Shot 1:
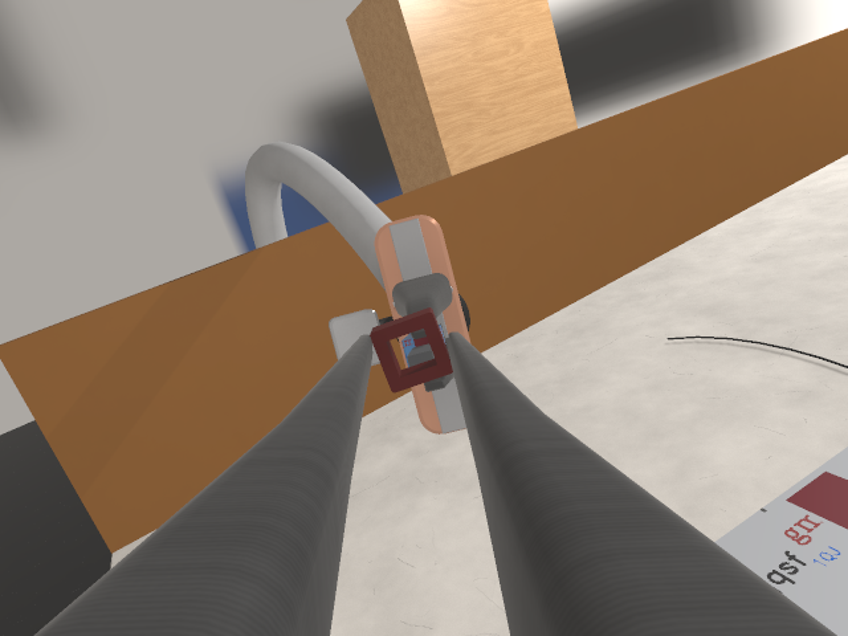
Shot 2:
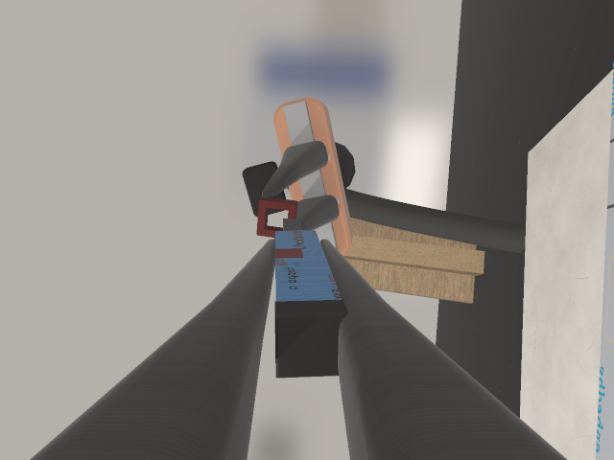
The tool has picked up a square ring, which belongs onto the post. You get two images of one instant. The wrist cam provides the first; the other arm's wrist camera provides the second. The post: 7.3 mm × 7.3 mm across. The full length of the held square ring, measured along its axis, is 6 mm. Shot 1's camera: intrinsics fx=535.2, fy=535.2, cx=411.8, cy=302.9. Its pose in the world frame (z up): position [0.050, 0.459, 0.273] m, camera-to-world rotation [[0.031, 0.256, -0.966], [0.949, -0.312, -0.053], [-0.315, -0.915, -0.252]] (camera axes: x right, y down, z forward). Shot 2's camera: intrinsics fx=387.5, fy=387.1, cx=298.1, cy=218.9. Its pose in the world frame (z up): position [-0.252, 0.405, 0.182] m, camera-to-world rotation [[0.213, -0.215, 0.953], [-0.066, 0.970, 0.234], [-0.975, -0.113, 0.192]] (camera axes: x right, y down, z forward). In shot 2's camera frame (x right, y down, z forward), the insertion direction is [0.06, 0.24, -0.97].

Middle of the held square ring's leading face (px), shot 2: (276, 220)
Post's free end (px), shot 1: (422, 365)
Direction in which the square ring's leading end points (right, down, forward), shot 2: [-0.14, 0.26, -0.96]
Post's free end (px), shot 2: (291, 226)
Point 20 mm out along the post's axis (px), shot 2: (289, 215)
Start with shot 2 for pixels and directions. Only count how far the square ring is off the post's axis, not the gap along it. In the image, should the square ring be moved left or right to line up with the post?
Right
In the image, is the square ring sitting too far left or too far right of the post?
Left
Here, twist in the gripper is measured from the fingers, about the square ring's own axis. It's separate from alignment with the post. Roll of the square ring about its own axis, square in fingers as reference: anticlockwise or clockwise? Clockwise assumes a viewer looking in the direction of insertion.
Anticlockwise
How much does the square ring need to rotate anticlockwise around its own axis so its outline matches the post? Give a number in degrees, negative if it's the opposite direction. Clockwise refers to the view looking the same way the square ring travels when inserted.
-5.5
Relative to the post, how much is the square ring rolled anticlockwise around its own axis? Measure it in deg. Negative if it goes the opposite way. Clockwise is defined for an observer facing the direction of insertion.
5.5
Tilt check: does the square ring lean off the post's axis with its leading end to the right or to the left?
Left
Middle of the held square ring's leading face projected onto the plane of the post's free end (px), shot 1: (414, 344)
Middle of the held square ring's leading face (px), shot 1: (412, 346)
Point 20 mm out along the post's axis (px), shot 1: (419, 374)
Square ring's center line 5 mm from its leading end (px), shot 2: (278, 217)
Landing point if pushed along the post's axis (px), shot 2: (276, 225)
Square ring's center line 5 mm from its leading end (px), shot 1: (411, 351)
